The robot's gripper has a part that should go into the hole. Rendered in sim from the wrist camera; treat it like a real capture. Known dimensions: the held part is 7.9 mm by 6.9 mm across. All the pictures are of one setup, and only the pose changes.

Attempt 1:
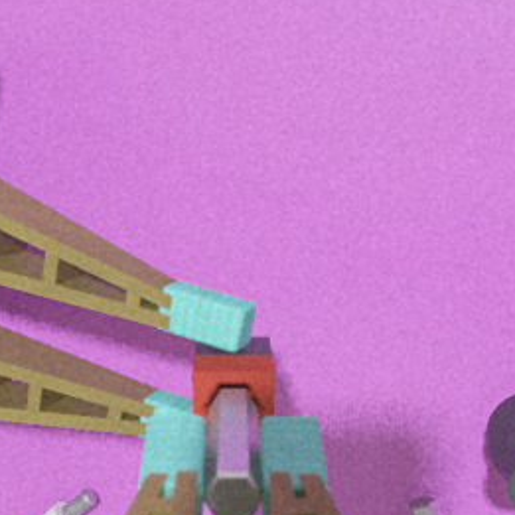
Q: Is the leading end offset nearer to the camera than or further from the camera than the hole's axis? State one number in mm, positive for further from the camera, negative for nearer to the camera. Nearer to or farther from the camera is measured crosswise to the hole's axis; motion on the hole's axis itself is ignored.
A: 0.0

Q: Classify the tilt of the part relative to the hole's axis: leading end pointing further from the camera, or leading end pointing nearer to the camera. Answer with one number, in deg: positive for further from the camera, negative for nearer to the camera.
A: 0

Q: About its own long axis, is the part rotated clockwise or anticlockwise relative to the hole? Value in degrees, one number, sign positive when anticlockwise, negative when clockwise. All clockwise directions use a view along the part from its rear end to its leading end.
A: 0

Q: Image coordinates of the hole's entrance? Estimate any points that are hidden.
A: [233, 407]

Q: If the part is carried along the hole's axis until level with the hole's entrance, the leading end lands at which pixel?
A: [233, 407]

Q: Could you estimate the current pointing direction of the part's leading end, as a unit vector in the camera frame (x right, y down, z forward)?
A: [0.04, -0.28, 0.96]

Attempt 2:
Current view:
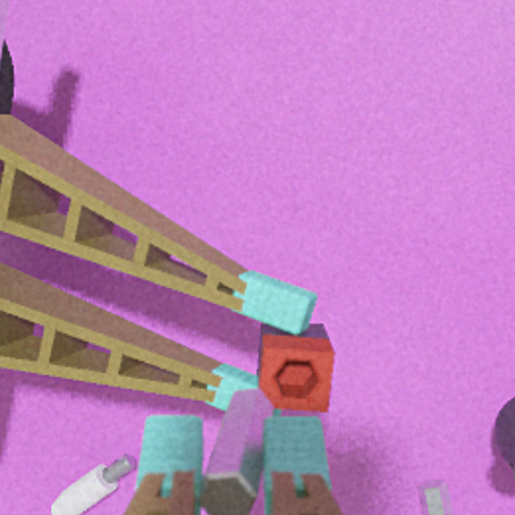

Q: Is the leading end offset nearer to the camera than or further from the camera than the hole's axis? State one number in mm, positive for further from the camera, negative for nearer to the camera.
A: -4.8

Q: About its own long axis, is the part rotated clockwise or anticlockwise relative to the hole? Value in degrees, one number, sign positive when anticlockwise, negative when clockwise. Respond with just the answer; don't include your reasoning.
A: +12

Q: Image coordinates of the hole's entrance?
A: [296, 380]

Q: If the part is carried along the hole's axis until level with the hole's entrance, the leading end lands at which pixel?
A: [247, 363]

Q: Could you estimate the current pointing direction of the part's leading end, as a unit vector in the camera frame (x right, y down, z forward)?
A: [0.14, -0.28, 0.95]

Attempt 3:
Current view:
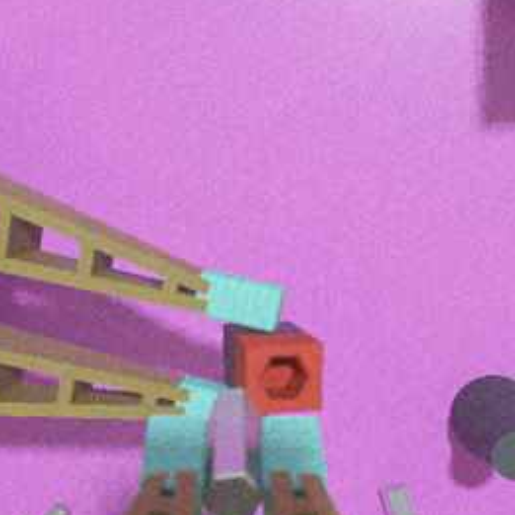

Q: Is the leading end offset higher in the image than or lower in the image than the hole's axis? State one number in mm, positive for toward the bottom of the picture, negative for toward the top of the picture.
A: +2.5

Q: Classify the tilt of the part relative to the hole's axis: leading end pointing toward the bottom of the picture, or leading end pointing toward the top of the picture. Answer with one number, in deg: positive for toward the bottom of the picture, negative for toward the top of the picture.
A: -3

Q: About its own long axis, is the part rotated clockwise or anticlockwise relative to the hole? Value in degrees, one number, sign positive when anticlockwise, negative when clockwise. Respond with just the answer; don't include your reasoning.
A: +8

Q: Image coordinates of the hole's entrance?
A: [285, 379]

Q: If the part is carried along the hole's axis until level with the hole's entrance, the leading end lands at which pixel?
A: [224, 395]

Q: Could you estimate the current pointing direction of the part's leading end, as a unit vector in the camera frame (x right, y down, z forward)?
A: [0.04, -0.28, 0.96]

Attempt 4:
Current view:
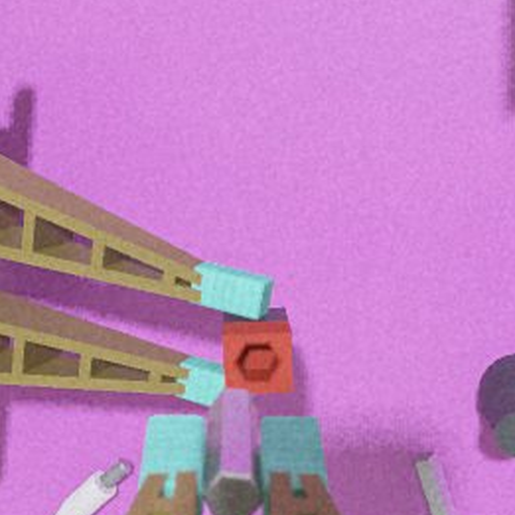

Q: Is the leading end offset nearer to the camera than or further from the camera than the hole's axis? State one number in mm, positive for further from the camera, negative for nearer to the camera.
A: -1.1

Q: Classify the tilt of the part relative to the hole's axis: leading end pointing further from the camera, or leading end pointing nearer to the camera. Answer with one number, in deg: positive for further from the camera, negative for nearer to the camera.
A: 0

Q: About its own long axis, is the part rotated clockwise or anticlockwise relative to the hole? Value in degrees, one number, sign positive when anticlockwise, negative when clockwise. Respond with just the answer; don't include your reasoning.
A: -8

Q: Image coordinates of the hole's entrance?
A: [257, 364]

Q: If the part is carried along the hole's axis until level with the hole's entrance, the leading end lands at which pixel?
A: [233, 359]

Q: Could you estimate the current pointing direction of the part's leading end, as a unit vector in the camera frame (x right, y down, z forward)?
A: [0.04, -0.28, 0.96]

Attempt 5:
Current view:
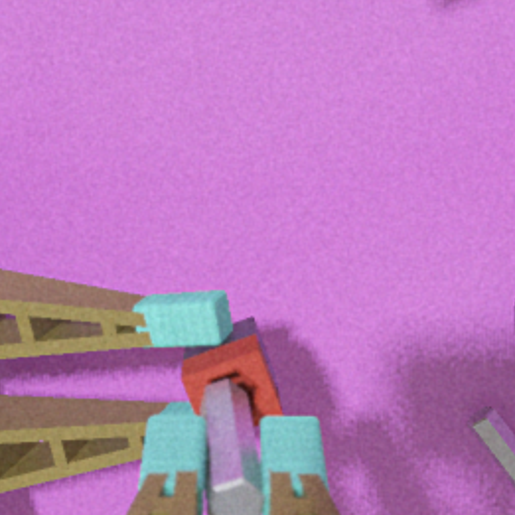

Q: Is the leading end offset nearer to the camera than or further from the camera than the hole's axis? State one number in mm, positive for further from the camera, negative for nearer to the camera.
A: +0.2

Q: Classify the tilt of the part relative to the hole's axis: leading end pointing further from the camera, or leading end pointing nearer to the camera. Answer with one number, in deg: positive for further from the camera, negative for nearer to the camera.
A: -3

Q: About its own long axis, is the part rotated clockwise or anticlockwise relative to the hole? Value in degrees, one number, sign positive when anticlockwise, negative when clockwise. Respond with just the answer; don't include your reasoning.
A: -2

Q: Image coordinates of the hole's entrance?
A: [232, 397]

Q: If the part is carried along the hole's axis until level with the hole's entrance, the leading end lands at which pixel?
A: [223, 398]

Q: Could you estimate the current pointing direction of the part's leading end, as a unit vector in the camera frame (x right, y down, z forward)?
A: [-0.02, -0.34, 0.94]

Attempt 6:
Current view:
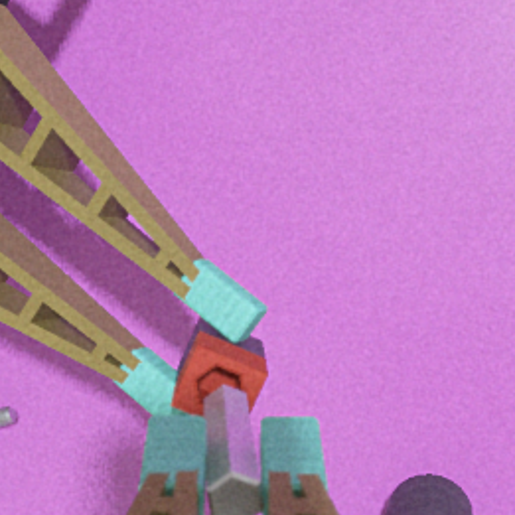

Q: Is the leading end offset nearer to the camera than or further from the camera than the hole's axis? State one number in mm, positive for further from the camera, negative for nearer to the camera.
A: -0.8

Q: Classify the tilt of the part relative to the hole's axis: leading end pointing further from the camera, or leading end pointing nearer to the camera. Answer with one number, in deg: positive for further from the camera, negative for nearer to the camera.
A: -1

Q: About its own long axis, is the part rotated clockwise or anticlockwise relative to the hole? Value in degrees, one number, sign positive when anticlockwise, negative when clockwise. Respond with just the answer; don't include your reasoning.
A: +2

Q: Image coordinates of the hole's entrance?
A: [219, 390]

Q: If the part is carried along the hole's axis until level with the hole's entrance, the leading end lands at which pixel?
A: [226, 386]

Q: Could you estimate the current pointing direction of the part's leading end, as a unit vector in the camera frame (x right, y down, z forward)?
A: [0.00, -0.29, 0.96]
